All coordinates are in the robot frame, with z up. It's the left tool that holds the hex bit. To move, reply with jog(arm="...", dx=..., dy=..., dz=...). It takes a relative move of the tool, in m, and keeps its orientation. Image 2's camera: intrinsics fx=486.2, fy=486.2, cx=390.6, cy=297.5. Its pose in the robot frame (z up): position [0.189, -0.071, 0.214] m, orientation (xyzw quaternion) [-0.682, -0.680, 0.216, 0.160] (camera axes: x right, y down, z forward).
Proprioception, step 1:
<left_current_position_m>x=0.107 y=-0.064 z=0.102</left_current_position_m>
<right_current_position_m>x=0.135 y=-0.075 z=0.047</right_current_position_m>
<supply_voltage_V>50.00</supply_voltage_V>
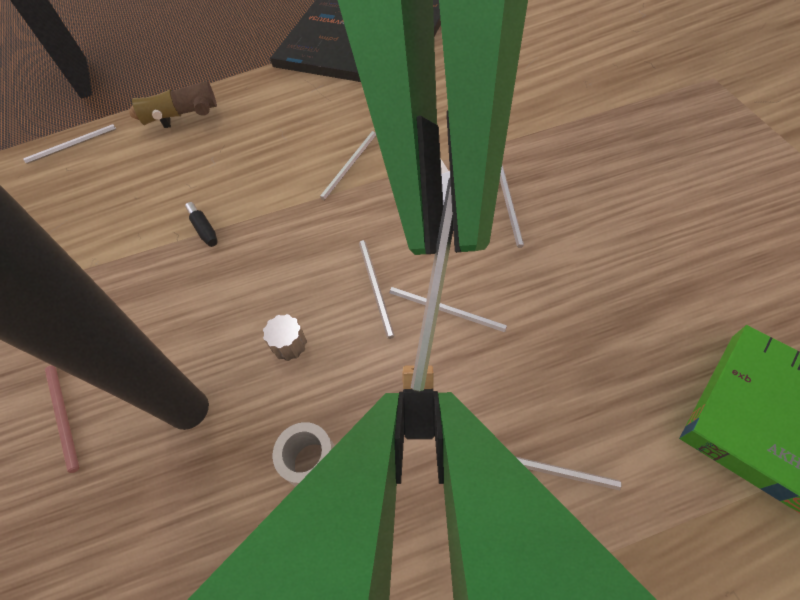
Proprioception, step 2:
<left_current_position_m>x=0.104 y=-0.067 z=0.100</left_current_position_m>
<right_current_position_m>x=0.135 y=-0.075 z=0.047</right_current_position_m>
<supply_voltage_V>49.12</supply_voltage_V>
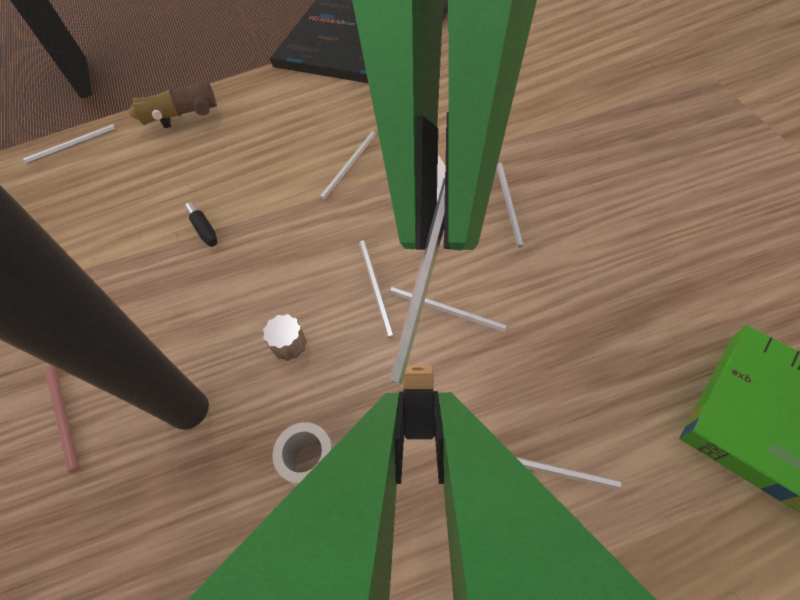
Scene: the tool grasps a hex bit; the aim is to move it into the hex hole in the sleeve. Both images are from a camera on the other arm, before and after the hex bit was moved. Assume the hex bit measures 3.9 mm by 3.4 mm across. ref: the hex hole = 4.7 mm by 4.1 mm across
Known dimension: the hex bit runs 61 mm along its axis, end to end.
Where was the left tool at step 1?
x=0.107 y=-0.064 z=0.102

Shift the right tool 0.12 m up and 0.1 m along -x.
jog(arm="right", dx=-0.100, dy=0.000, dz=0.120)
